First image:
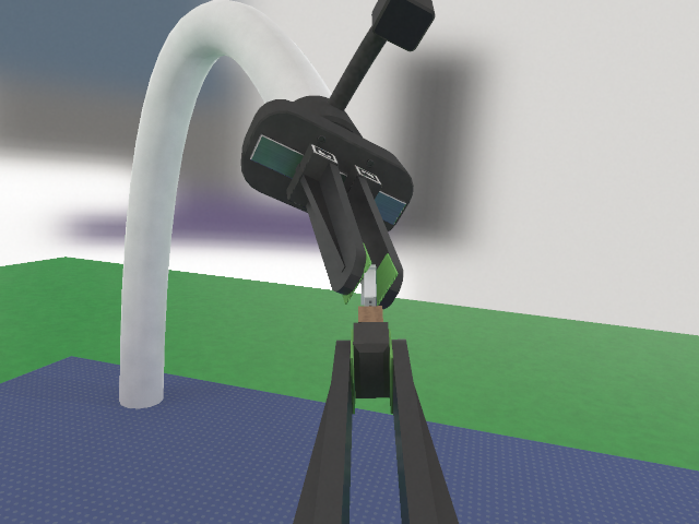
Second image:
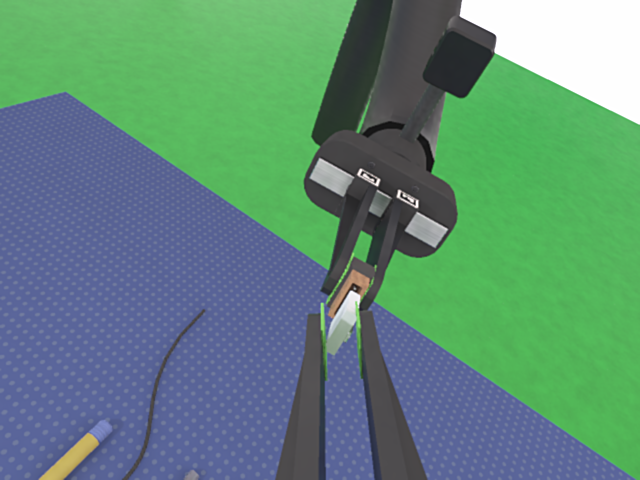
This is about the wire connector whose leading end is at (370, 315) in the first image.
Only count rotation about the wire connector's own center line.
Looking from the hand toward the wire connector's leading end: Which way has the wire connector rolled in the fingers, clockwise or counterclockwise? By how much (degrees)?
Clockwise, 32°
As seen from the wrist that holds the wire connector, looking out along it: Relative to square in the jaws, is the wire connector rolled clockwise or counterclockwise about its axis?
Clockwise
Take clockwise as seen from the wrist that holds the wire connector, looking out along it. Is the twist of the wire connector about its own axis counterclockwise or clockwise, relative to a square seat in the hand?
Clockwise
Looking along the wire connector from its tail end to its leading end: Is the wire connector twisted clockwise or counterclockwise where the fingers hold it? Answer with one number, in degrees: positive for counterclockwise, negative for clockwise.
-32
